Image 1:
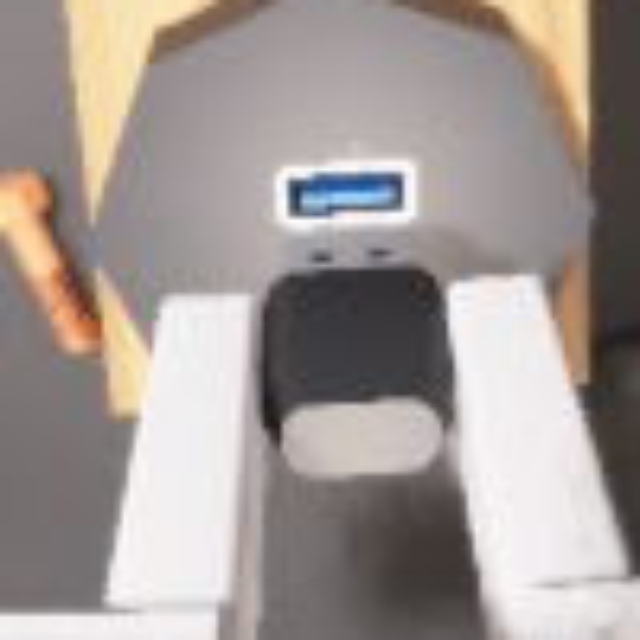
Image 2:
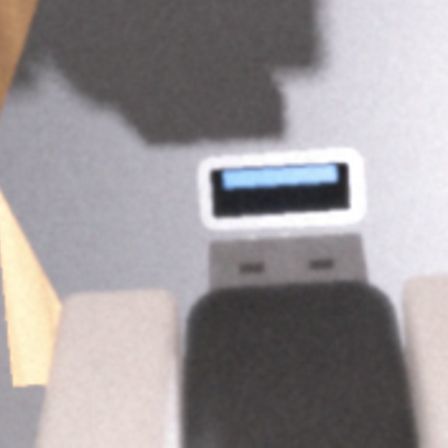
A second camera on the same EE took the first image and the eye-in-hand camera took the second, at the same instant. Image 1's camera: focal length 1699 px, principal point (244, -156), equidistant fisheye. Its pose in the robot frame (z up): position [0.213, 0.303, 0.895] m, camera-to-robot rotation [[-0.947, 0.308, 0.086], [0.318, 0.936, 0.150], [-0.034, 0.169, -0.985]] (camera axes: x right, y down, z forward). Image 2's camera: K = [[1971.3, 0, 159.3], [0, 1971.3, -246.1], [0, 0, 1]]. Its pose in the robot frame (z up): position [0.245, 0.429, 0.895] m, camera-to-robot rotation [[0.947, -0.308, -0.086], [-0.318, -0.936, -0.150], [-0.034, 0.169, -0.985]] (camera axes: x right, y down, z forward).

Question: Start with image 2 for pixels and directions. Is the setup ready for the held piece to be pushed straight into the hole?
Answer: Yes. It's lined up and straight, so slide it straight in.
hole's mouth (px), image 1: (346, 193)
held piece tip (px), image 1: (349, 253)
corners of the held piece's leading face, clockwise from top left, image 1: (283, 235), (413, 226), (415, 270), (287, 279)
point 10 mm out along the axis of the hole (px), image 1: (349, 231)
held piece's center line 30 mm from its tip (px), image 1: (359, 406)
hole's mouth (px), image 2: (280, 189)
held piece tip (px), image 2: (286, 262)
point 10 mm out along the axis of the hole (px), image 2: (284, 237)
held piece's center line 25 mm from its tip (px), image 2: (297, 422)
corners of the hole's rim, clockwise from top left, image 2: (208, 167), (350, 159), (353, 211), (212, 219)
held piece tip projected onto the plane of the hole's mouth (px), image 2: (281, 188)
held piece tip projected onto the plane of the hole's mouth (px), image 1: (346, 194)
